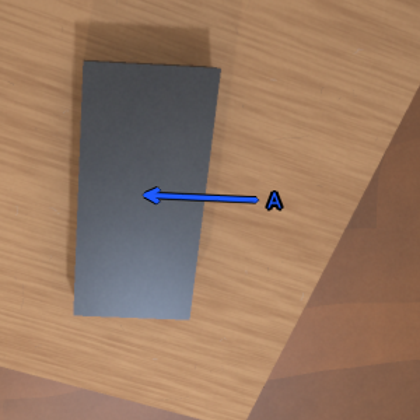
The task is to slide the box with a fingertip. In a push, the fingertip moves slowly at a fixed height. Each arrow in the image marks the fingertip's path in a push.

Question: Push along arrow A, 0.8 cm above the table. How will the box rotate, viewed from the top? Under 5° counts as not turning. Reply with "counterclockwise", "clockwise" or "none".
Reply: none
